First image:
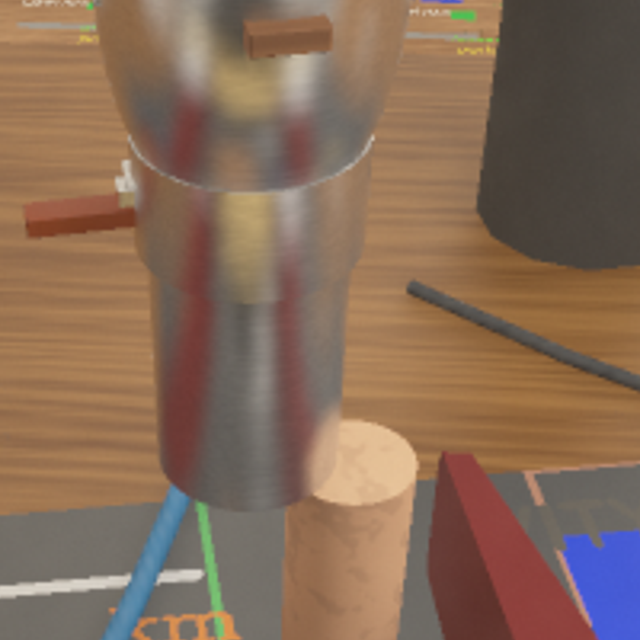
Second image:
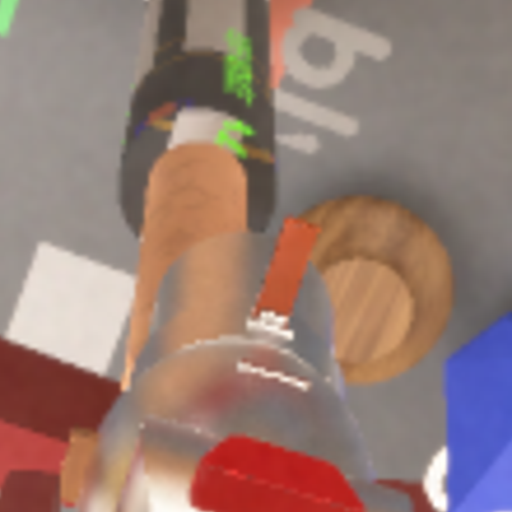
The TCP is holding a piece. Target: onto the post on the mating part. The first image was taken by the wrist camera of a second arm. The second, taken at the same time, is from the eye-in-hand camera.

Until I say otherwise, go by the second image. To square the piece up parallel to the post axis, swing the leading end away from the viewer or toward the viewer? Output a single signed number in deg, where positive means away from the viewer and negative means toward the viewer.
-1
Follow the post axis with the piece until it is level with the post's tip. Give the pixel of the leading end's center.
(243, 316)
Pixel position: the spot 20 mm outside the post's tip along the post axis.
(180, 480)
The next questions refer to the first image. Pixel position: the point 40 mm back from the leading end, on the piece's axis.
(251, 38)
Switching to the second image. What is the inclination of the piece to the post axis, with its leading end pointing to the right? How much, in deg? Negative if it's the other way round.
1
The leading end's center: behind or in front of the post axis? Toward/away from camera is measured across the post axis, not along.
In front
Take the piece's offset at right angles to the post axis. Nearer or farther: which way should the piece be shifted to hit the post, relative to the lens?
Farther
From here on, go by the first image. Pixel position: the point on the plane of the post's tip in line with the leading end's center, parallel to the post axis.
(247, 454)
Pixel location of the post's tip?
(352, 461)
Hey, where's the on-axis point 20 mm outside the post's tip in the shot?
(366, 276)
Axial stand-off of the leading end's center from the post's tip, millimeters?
0 mm
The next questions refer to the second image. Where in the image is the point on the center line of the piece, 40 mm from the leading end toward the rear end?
(230, 482)
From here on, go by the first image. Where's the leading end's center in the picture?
(247, 451)
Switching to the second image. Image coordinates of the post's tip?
(185, 397)
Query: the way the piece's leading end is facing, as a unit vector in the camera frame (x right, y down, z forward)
[0.01, -0.44, 0.90]
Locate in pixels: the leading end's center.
(243, 317)
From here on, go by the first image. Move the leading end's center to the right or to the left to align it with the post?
Right
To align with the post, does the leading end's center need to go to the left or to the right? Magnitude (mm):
Right, 10 mm
